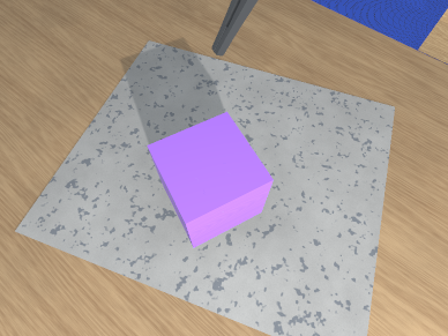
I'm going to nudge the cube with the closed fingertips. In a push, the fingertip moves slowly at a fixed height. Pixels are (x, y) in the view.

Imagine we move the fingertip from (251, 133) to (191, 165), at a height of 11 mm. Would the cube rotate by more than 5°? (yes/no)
yes
